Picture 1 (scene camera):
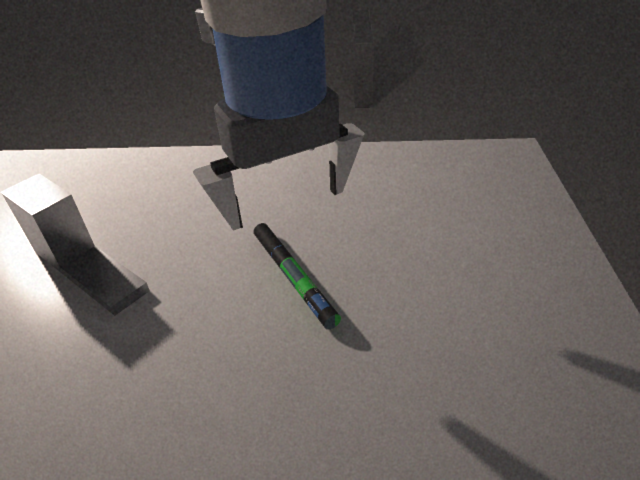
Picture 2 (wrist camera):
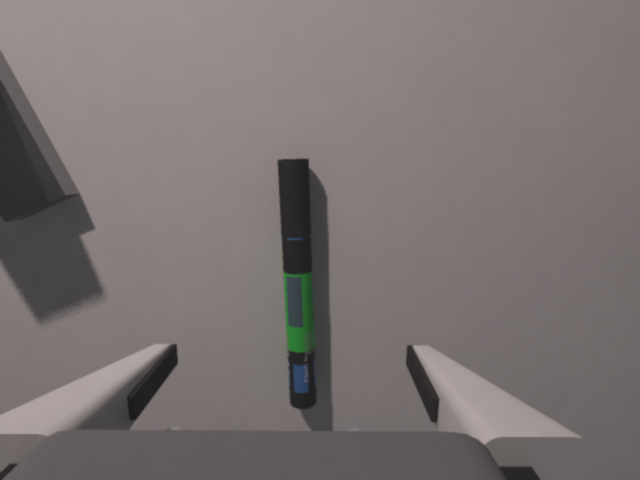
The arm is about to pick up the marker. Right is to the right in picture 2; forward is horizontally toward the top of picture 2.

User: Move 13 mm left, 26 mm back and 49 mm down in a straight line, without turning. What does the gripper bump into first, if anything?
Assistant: Nothing
